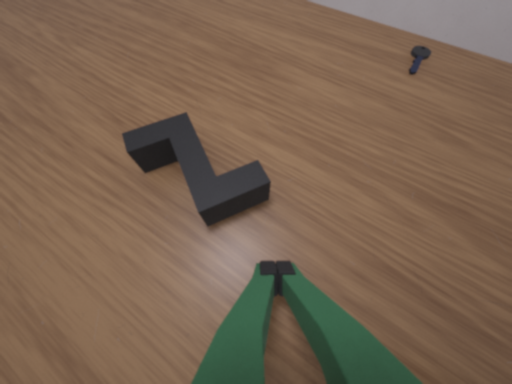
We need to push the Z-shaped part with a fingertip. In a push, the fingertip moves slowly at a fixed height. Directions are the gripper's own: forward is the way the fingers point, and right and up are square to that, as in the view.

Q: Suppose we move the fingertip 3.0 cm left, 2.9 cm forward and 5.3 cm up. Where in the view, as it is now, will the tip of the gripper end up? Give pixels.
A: (227, 178)

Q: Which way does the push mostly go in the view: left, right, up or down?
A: up

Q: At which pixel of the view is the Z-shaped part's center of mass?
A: (196, 167)

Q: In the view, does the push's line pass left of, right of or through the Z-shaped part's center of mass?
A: Right of it

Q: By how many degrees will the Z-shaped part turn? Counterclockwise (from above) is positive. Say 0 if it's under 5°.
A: 6

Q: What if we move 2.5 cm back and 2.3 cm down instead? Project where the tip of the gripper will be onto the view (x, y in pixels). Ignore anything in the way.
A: (280, 344)

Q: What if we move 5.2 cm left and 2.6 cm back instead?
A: (163, 295)

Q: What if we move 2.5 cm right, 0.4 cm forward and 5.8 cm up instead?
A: (318, 166)

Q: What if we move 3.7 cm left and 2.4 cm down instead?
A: (210, 313)

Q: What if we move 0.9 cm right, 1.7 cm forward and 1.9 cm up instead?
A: (286, 230)
